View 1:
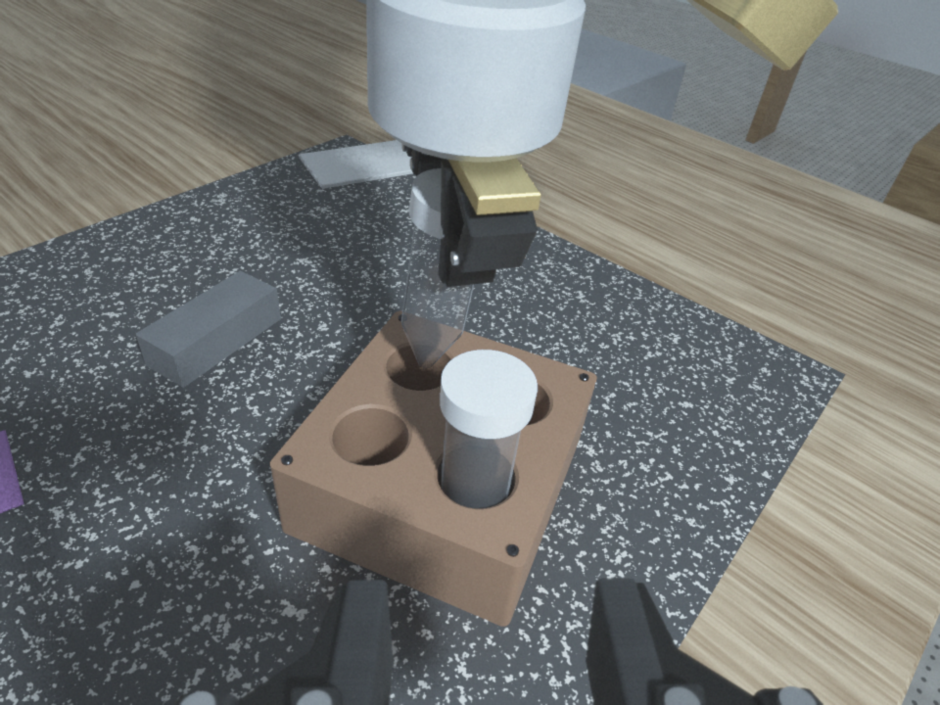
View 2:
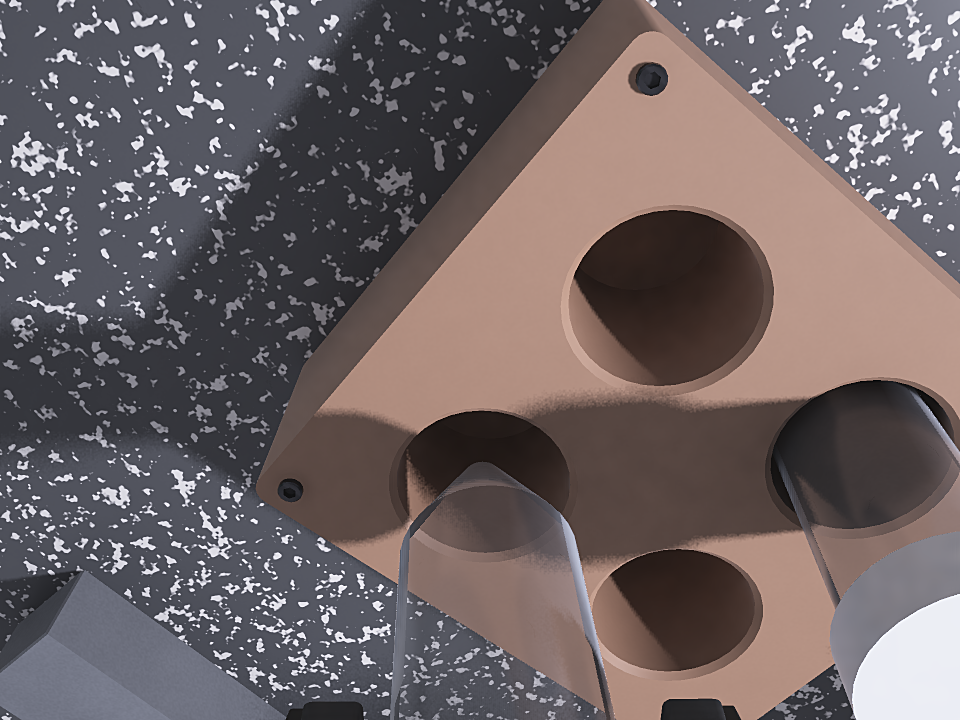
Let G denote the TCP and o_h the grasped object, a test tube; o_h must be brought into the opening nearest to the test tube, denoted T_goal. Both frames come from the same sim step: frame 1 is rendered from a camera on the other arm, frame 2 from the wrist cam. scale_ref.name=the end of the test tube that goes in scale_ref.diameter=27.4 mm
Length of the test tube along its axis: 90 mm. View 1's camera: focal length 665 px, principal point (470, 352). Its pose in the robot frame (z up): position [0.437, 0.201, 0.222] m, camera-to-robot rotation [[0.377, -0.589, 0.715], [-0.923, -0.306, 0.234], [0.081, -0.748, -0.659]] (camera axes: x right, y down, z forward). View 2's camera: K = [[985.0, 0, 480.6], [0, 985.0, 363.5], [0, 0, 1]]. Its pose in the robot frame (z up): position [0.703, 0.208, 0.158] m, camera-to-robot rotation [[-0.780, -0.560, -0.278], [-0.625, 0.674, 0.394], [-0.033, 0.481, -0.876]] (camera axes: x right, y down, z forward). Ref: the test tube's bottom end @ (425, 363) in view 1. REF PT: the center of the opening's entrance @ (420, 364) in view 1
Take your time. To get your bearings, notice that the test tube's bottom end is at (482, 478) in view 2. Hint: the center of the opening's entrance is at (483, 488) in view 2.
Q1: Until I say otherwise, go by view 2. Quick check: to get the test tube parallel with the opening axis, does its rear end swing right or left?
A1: left

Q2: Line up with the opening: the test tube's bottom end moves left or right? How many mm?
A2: 0 mm

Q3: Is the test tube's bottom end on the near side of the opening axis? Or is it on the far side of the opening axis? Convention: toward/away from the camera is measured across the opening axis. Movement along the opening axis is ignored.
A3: near side

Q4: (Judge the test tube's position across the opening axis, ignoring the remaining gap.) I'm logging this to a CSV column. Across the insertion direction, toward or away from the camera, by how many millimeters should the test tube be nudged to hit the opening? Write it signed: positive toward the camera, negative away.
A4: -3
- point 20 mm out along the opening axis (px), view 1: (421, 331)
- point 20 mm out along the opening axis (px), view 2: (479, 563)
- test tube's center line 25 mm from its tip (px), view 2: (489, 563)

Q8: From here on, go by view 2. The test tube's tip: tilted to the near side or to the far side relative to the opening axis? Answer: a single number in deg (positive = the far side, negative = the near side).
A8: 5

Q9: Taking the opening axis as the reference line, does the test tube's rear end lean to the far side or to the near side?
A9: near side
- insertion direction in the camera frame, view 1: [-0.08, 0.75, 0.66]
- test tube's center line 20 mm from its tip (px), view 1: (431, 331)
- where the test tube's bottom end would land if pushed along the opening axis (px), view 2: (482, 476)
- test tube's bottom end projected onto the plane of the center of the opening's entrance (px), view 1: (425, 363)

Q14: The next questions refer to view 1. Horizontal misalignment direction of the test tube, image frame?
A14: right

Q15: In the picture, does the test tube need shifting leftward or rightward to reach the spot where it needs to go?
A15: It needs shifting leftward.
